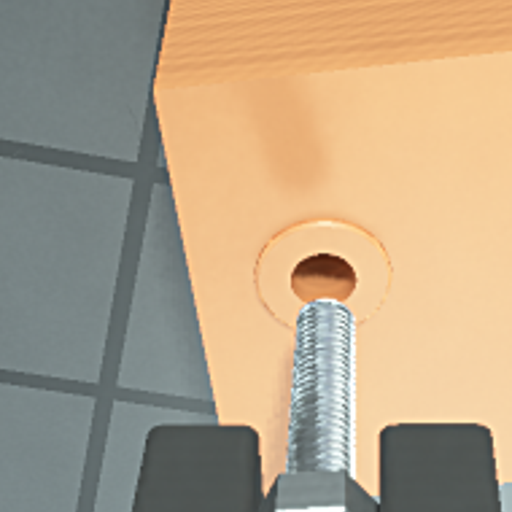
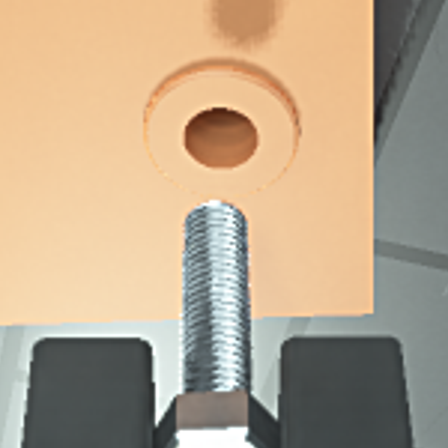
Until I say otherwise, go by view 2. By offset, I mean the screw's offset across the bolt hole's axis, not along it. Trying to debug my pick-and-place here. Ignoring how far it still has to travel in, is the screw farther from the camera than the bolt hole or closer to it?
Farther

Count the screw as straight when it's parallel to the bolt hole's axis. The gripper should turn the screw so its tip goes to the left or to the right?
So the tip goes to the right.

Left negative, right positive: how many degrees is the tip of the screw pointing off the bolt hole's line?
-2.8°
